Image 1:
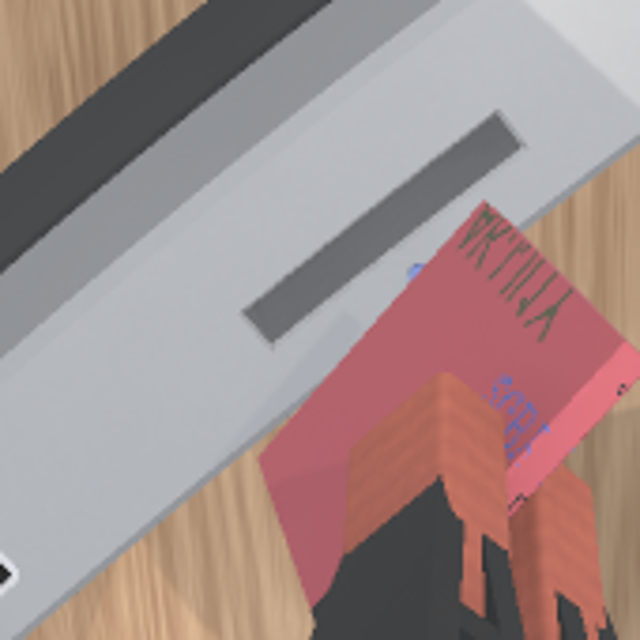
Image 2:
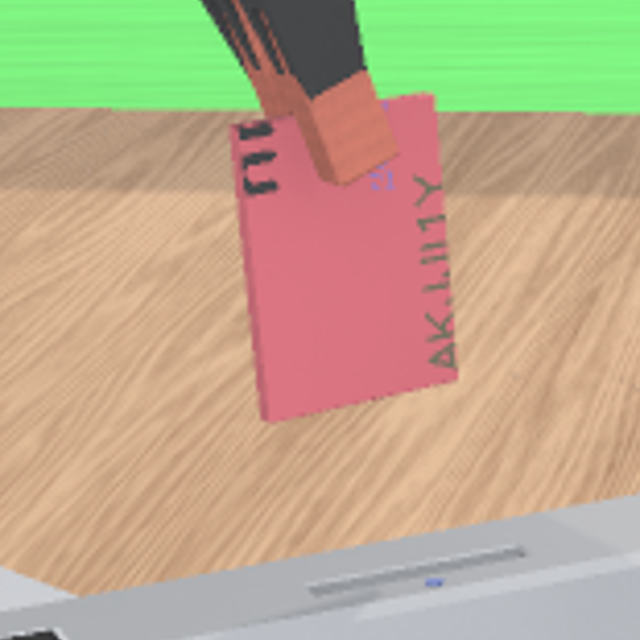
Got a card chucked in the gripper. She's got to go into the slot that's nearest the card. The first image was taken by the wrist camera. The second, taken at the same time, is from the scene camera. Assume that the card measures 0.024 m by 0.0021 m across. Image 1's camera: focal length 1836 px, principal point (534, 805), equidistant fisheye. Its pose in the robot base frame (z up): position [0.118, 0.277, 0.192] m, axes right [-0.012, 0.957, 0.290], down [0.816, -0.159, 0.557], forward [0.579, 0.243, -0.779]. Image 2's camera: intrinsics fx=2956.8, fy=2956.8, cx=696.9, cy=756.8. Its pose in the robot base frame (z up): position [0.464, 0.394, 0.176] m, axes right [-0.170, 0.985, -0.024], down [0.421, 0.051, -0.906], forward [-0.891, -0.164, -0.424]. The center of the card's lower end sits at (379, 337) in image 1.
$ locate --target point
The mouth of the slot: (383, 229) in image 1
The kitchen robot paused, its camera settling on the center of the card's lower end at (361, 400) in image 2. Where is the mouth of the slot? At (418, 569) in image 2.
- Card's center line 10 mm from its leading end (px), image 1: (407, 384)
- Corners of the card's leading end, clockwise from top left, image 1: (483, 198), (505, 217), (279, 473), (256, 456)
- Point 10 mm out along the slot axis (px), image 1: (412, 267)
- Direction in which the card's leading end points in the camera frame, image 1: [-0.26, -0.53, 0.81]
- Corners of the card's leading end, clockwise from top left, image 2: (260, 420), (448, 377), (458, 381), (269, 424)
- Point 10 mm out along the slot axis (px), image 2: (413, 486)
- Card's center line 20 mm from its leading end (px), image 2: (344, 220)
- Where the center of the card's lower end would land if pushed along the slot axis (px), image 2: (373, 571)
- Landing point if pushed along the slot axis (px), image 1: (323, 251)
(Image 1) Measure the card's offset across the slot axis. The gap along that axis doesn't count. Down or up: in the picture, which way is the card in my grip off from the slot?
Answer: down
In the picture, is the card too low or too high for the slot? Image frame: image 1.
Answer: It's too low in the picture.
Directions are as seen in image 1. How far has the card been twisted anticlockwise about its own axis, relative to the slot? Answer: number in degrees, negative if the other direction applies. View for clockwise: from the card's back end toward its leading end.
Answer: 11
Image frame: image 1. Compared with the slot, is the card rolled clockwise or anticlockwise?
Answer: Anticlockwise
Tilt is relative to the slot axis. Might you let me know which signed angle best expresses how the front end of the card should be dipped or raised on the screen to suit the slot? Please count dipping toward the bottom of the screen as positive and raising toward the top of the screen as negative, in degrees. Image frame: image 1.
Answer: -2°
